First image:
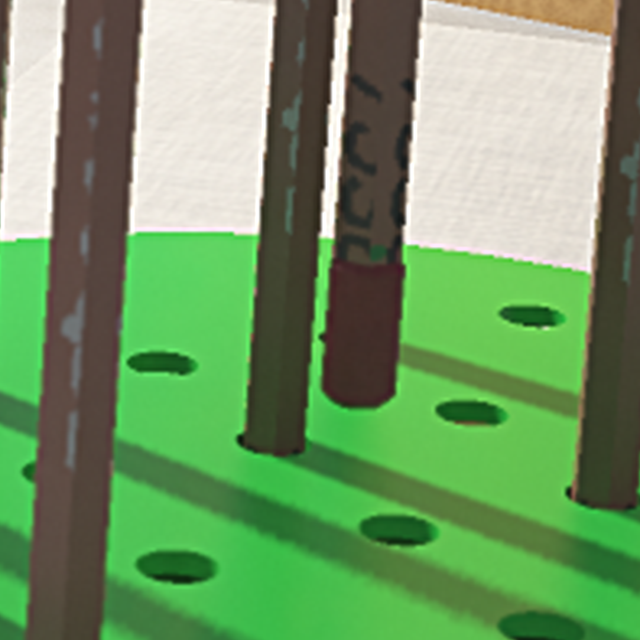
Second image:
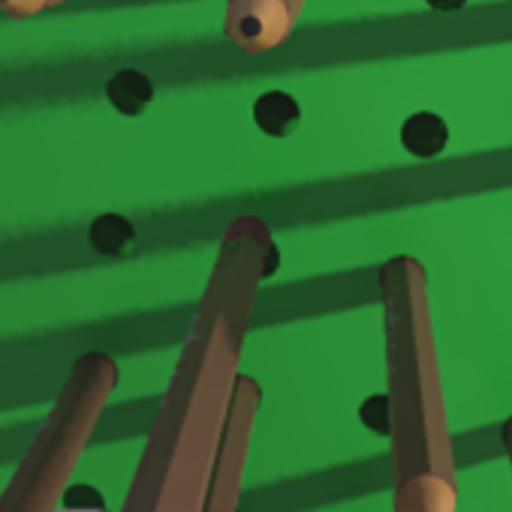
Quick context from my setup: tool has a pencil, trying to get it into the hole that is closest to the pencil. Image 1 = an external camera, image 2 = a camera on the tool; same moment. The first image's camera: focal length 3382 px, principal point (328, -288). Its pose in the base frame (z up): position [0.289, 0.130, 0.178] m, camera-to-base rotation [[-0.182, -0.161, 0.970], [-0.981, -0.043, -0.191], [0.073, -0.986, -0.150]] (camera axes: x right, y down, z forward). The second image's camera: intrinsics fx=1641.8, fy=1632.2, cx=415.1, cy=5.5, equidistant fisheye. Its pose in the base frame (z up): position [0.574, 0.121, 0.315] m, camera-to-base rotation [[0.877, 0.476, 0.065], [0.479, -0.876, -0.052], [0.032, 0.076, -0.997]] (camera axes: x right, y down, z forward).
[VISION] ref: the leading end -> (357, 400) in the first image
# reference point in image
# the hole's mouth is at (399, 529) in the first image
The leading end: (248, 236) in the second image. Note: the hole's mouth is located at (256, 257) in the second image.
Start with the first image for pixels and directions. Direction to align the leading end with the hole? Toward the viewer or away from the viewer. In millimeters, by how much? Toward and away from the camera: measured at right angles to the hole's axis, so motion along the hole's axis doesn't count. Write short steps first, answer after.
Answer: The first image: leading end at (357, 400), hole at (399, 529)
The second image: leading end at (248, 236), hole at (256, 257)
Let g be the gap along the axis, d the offset away from the first image's camera, and s the offset to the right in the first image
s ≈ -4.9 mm
In the first image it looks 11.3 mm out along the axis: 0.93 g + 0.37 d = 11.3
In the second image it looks -2.0 mm across the axis (right is positive): 0.9 d - 0.43 s = -2.0
Solving: g = 14.0 mm, d = -4.6 mm
Final answer: Away, 4.6 mm
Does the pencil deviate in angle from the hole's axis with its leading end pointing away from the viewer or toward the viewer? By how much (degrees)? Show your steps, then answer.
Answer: Leading end at (357, 400)
30 mm back along its center line: (381, 87)
If it were straight, that would be at (381, 87)
The difference has a component of 0.0 px toward the viewer
At about 2.81 px/mm, that's 0.0 / 2.81 = 0.0 mm
Its rear end leans asin(0.0 / 30) = 0° that way
Final answer: 0°
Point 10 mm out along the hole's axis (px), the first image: (407, 429)
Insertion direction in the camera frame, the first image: [-0.07, 0.99, 0.15]
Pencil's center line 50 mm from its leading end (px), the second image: (221, 322)
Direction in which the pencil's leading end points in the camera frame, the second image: [-0.03, -0.08, 1.00]
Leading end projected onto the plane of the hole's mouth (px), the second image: (254, 217)
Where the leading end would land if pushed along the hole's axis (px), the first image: (346, 544)
